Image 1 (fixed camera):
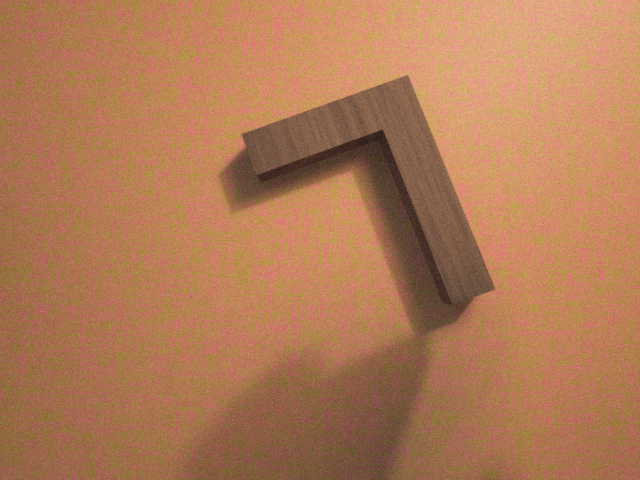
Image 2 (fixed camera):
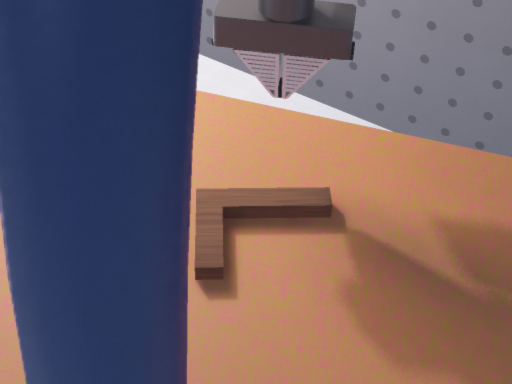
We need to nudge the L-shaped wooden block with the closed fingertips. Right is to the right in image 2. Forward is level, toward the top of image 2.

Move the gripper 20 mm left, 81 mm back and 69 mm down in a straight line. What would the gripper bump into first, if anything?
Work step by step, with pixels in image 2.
Path of the gripper's tip: [280, 95] to [253, 225]
Height above the table: 68 mm to -1 mm
After 85 mm, a finger hits the L-shaped wooden block at [259, 199].
Answer: The L-shaped wooden block
